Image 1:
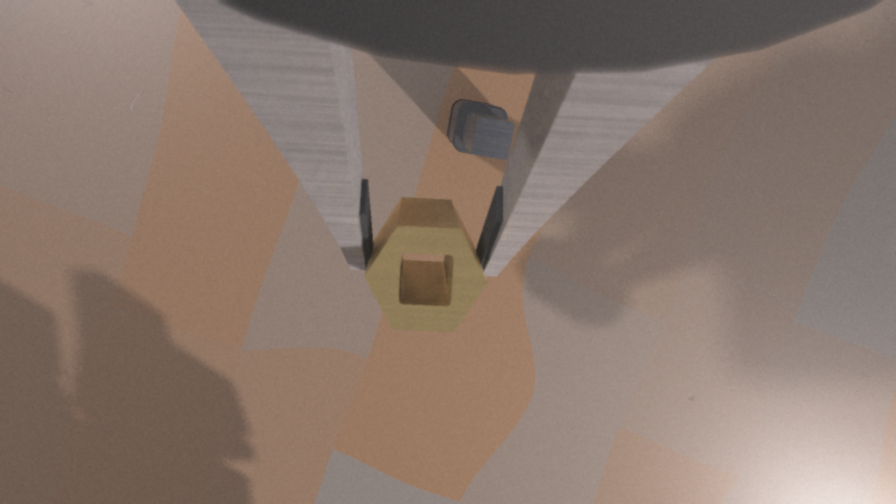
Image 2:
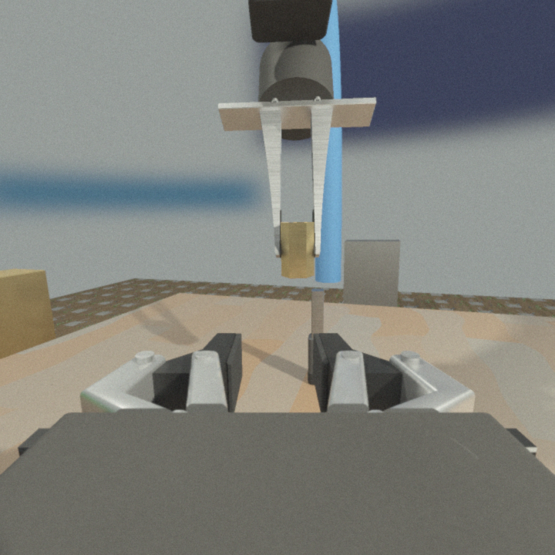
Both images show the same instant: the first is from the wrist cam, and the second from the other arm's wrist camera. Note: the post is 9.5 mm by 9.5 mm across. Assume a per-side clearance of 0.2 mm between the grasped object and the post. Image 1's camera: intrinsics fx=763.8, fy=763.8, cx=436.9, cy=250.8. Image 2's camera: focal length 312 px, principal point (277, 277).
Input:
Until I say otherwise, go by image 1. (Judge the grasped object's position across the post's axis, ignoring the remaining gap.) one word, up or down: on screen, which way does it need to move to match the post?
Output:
up
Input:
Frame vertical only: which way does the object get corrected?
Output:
Toward the top
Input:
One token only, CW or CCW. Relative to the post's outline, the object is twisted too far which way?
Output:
CCW
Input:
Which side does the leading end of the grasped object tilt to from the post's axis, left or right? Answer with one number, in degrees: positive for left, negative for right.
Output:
0
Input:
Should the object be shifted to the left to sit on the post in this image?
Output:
No
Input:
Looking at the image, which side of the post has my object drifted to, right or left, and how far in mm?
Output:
Left, 17.4 mm
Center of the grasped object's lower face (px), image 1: (424, 240)
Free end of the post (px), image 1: (492, 138)
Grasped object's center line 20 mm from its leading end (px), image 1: (425, 259)
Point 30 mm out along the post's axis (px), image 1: (506, 147)
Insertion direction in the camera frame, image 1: [-0.03, -0.21, 0.98]
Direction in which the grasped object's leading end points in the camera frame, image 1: [-0.03, -0.21, 0.98]
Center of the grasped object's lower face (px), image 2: (297, 275)
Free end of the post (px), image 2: (317, 289)
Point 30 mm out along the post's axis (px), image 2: (317, 252)
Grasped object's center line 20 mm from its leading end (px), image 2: (297, 247)
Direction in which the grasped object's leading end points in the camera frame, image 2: [0.02, 0.98, 0.18]
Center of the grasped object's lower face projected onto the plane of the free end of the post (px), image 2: (297, 297)
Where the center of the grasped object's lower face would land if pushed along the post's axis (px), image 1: (423, 228)
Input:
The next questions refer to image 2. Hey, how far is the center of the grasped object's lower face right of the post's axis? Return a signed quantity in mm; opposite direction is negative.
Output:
-15.0
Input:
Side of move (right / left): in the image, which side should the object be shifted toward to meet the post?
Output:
Right
